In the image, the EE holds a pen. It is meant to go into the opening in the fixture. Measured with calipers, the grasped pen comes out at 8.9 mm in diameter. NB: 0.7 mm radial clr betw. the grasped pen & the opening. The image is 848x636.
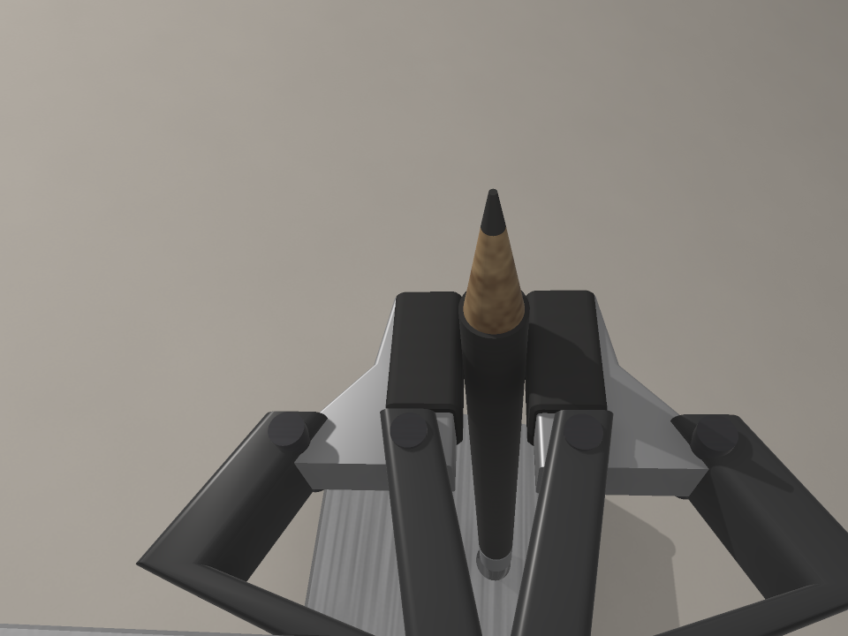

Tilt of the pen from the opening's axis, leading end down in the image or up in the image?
down

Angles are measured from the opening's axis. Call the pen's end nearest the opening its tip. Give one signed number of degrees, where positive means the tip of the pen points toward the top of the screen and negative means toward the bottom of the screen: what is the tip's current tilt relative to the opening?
-3

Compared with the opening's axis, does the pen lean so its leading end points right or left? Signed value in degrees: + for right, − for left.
+18

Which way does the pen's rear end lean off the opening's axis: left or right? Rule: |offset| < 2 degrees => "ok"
left

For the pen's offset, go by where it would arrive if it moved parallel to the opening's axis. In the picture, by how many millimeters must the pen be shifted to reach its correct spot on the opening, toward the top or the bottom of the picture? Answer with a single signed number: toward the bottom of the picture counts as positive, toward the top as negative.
+1 mm

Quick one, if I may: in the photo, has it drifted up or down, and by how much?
Up, 1 mm
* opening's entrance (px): (493, 561)
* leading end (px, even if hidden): (495, 555)
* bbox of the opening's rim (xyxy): [476, 542, 510, 580]
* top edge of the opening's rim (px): (492, 542)
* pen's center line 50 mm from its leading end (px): (495, 497)
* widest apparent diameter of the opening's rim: 39 px
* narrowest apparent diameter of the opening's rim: 34 px
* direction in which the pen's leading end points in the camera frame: [0.08, 0.56, 0.82]
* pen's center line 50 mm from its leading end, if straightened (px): (566, 509)
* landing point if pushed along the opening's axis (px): (493, 557)
